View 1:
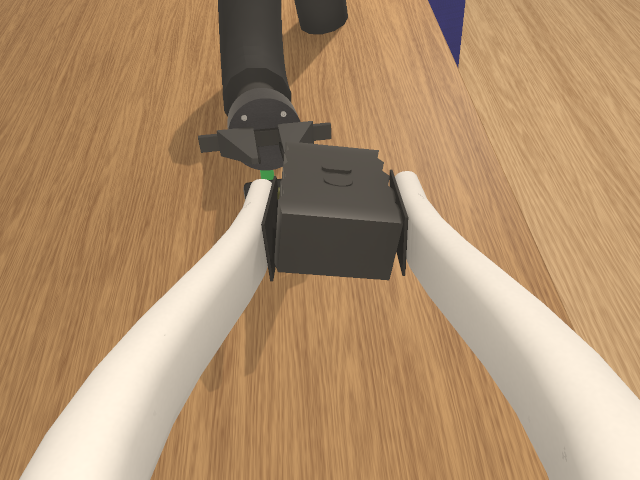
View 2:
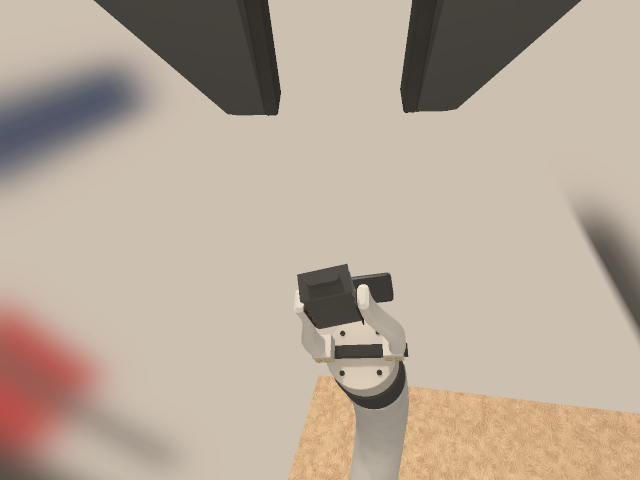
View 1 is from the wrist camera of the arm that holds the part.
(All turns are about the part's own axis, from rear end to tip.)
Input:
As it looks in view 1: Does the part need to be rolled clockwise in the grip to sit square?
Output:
no
